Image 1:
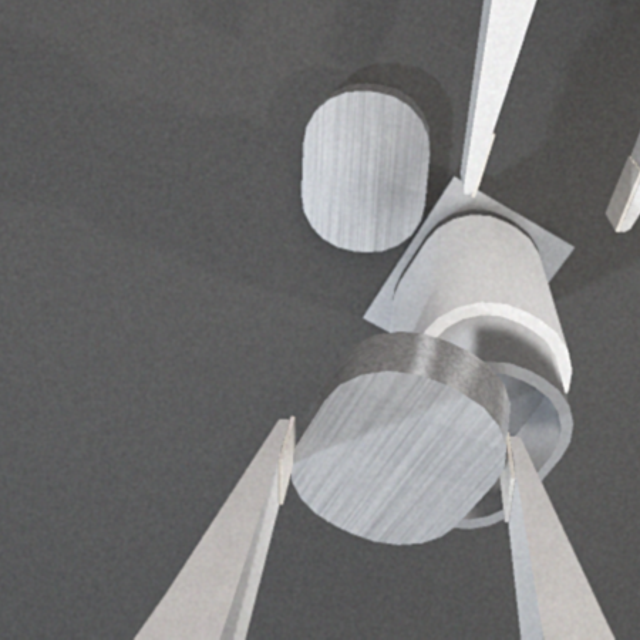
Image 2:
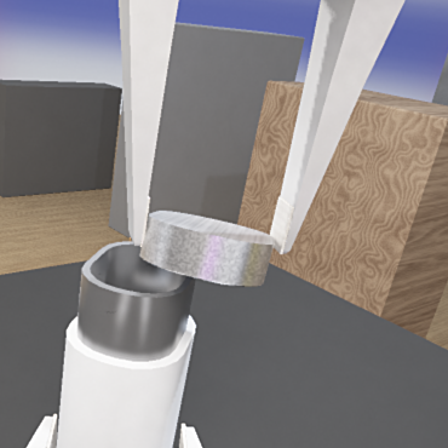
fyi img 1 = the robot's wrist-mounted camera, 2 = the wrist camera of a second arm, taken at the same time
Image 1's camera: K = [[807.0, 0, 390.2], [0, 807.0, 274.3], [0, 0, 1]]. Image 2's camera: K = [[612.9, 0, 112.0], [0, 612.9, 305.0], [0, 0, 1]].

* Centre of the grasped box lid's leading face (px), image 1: [404, 422]
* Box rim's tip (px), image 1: [477, 449]
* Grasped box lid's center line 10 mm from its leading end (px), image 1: [396, 454]
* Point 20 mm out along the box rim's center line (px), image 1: [482, 505]
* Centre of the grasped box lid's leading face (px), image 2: [203, 265]
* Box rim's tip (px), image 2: [142, 266]
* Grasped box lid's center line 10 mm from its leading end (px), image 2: [210, 235]
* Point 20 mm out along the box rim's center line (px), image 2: [150, 210]
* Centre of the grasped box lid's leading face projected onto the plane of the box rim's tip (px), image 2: [200, 281]
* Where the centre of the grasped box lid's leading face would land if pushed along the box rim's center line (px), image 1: [405, 407]
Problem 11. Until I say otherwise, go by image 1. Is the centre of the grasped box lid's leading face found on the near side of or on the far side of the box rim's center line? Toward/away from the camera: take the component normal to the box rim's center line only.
Near side
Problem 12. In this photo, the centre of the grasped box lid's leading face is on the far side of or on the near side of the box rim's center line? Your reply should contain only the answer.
Near side
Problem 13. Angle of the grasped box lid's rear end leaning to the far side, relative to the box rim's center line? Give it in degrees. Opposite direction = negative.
10
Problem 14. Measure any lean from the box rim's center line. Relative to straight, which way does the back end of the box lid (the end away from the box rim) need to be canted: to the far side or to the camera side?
Camera side
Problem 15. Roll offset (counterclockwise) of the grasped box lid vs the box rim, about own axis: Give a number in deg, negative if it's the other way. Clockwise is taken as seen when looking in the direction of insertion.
3
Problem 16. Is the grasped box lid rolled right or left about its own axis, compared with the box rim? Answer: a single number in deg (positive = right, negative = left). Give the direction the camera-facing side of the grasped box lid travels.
-3
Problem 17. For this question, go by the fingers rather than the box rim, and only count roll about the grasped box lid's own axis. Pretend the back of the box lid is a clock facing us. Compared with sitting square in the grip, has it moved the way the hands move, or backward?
It has moved the way the hands move, 23°.
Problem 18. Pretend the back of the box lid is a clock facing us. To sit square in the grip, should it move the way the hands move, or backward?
It should move backward, 23°.
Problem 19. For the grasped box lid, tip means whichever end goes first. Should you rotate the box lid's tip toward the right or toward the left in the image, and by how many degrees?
Toward the left, 8°
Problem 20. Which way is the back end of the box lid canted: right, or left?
It's canted left.
